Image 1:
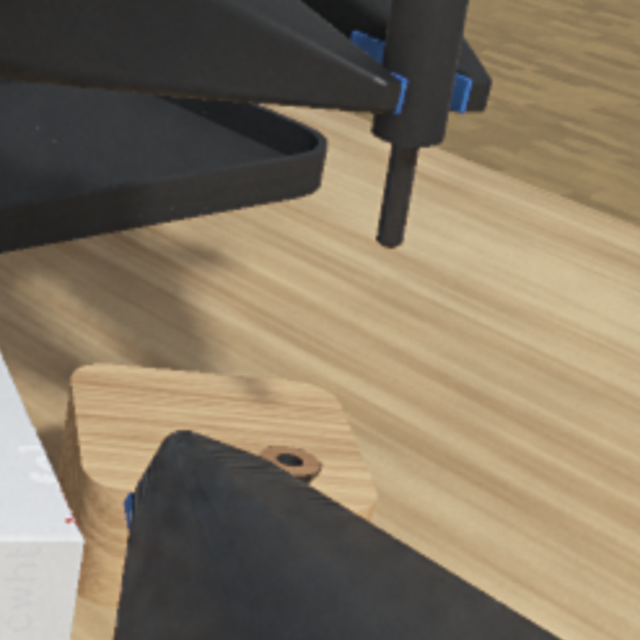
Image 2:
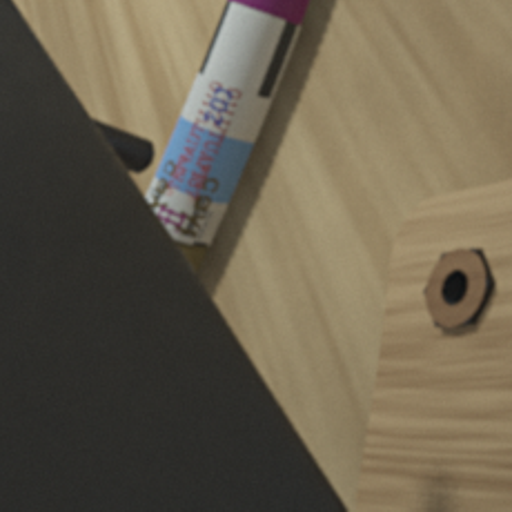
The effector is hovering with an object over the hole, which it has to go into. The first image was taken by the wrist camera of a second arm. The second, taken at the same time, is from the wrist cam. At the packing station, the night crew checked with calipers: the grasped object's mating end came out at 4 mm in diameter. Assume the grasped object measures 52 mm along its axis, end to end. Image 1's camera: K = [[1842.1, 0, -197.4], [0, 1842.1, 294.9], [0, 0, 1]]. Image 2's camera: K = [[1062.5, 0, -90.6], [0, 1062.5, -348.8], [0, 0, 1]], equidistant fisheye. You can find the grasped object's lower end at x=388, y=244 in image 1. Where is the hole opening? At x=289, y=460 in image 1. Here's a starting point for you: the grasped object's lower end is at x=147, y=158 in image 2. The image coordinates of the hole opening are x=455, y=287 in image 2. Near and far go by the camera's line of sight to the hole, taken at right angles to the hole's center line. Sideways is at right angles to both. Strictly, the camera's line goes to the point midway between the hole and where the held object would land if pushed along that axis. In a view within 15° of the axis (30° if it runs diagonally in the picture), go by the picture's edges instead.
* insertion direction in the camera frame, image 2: [0.91, 0.40, 0.14]
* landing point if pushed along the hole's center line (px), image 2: x=425, y=223

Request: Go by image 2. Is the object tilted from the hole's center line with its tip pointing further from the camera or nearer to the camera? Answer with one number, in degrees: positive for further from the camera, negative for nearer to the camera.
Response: 2
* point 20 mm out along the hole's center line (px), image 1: x=310, y=351

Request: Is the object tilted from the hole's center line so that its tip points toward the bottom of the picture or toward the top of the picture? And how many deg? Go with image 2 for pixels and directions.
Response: down, 4°
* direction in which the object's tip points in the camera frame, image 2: [0.87, 0.48, 0.14]

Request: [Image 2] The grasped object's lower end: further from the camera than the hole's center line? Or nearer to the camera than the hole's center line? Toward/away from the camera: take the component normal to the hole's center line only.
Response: further

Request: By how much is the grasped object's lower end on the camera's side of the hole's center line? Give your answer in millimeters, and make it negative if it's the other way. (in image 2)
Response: -8.0
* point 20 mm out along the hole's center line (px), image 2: x=335, y=269

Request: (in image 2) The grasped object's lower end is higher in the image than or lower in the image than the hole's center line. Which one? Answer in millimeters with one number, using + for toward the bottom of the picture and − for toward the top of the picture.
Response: -7.4
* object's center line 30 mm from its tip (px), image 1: x=420, y=56
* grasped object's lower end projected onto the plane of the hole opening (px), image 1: x=337, y=491

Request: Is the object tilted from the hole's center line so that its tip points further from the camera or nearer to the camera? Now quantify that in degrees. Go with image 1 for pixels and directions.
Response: further, 4°

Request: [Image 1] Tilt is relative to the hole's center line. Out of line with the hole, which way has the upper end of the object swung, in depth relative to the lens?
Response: Toward the lens

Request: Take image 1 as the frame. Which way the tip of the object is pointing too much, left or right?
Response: It points too much to the right.

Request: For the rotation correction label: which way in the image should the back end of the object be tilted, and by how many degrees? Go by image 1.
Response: Right, 2°
